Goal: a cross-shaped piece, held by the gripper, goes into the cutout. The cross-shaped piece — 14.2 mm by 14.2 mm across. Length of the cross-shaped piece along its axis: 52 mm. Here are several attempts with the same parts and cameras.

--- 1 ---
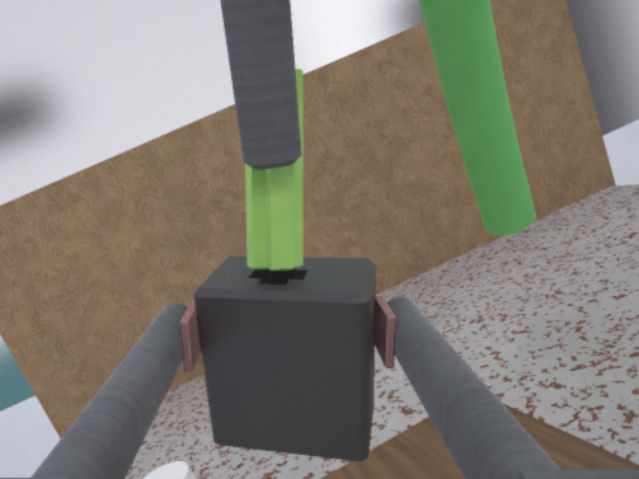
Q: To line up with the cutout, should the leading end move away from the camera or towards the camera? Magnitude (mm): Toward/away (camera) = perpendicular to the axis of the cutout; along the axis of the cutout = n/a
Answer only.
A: 3.1 mm away
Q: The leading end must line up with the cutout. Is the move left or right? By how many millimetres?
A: 0.8 mm right
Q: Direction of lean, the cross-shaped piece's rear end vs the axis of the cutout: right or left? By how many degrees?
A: 3° right
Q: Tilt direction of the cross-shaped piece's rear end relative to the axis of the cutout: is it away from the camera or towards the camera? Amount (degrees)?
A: 14° away
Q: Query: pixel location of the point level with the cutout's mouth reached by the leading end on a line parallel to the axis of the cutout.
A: (275, 277)

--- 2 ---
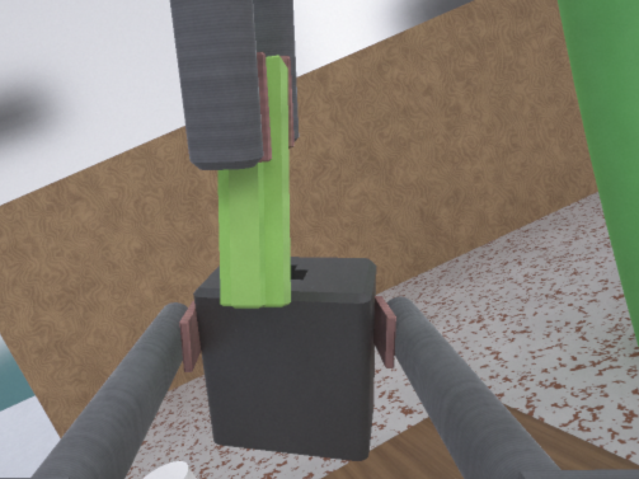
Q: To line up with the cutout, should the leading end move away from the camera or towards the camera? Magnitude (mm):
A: 33.2 mm away
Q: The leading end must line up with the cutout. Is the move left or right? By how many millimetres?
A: 6.0 mm right
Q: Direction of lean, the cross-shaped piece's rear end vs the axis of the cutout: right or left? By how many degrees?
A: 3° right
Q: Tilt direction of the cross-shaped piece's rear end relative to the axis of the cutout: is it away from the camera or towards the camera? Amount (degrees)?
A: 20° away
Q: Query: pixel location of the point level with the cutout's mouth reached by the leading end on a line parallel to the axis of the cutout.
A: (258, 327)

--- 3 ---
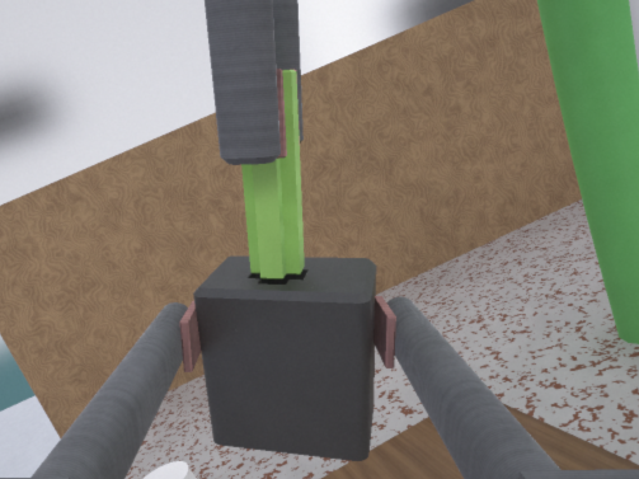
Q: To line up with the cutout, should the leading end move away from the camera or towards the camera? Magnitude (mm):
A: 0.0 mm
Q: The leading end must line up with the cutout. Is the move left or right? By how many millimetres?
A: 0.0 mm
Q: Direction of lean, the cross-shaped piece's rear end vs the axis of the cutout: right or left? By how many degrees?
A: 0°
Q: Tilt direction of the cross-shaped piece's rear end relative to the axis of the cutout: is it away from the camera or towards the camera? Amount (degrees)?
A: 0°
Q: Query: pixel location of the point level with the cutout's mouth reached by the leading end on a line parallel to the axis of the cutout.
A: (278, 273)

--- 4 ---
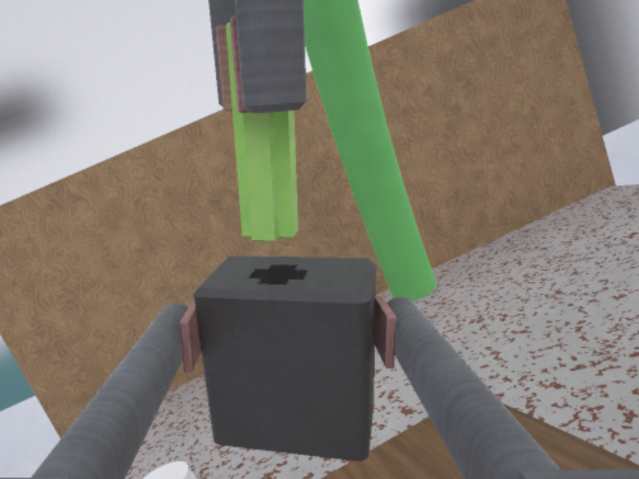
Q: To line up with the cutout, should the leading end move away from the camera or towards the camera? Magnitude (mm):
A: 1.0 mm away
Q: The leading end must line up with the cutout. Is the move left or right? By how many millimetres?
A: 1.4 mm right
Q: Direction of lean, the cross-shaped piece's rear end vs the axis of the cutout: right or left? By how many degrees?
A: 1° right
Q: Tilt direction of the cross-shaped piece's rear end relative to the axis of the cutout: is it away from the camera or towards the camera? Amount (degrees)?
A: 1° away
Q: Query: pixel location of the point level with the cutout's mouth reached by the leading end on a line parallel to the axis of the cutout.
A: (273, 275)

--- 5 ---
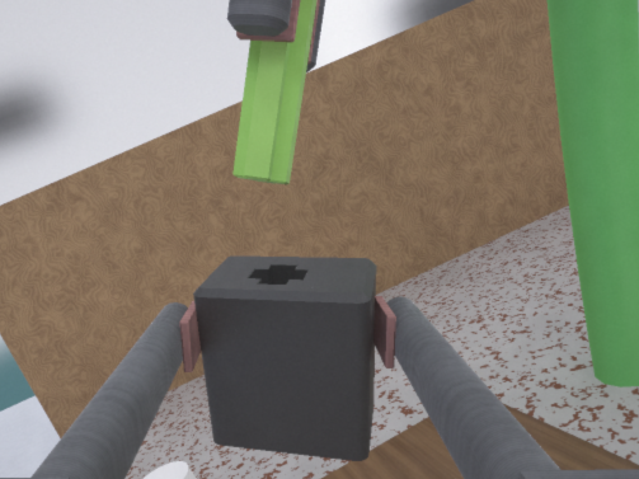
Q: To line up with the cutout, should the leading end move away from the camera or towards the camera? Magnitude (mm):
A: 0.8 mm towards
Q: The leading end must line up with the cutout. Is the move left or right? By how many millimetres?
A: 2.9 mm right
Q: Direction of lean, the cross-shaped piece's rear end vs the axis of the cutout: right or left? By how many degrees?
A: 12° right
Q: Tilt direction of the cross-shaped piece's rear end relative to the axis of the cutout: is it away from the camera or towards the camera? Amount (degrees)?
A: 12° away
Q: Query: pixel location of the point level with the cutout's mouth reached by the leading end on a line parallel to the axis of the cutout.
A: (268, 273)

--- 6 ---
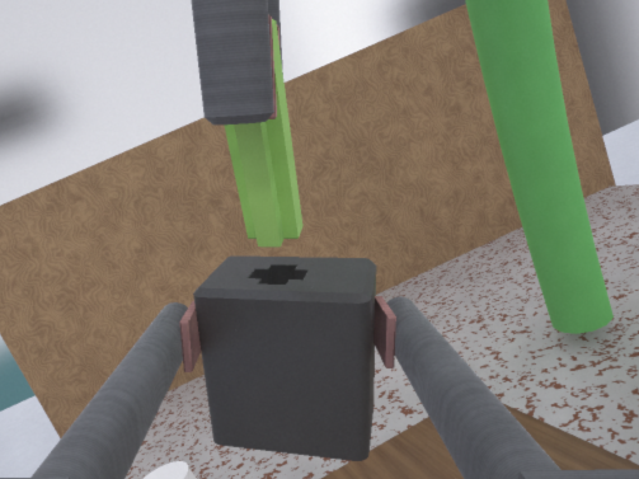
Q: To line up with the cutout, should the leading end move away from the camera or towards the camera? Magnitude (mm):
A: 0.1 mm away
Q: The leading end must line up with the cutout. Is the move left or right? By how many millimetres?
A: 0.1 mm left
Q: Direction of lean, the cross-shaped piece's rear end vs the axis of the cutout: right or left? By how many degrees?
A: 5° left
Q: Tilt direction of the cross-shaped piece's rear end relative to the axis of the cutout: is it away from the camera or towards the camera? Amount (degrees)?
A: 14° towards
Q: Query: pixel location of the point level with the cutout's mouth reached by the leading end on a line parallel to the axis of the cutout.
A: (278, 273)

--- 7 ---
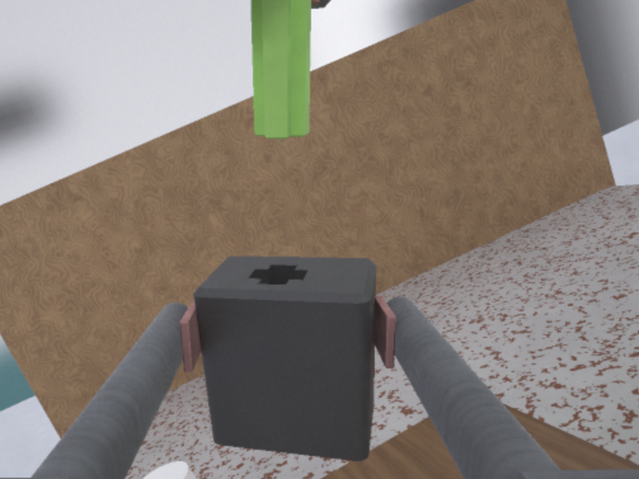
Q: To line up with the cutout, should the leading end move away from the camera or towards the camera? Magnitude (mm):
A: 12.5 mm towards
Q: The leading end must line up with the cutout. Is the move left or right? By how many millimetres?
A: 3.4 mm left
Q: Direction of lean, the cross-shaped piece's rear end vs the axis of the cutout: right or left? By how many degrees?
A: 3° right
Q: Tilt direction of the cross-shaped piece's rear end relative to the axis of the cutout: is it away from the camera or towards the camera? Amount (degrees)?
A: 3° towards
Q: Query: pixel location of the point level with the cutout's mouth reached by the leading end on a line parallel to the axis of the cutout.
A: (288, 258)
